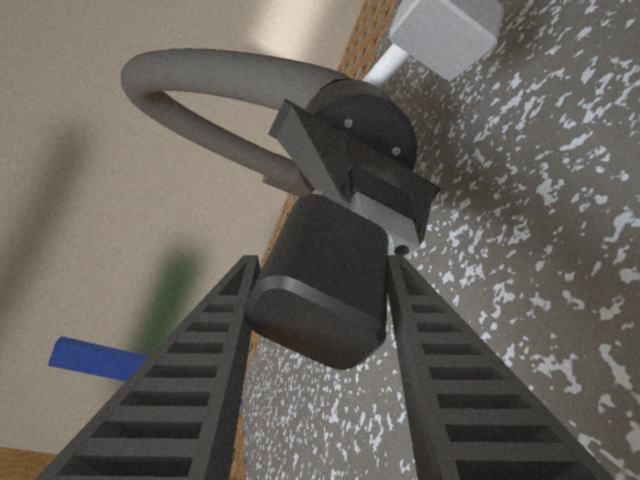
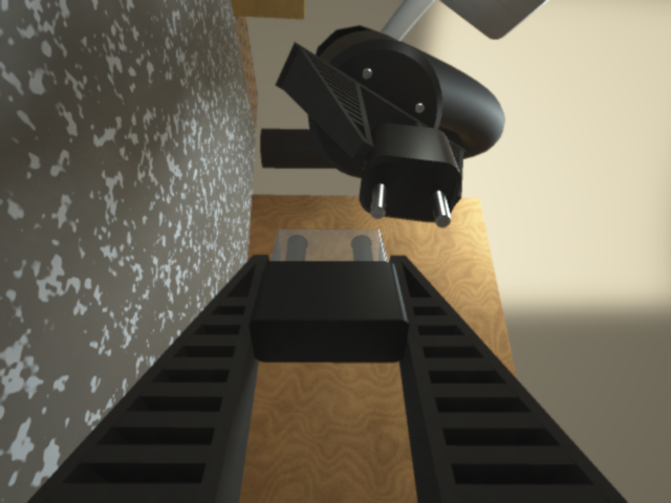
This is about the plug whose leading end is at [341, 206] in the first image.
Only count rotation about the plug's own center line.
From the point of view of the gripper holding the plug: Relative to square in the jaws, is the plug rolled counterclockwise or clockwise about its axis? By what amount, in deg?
27° clockwise
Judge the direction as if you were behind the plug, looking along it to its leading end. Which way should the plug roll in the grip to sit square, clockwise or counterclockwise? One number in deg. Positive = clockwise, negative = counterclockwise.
-27
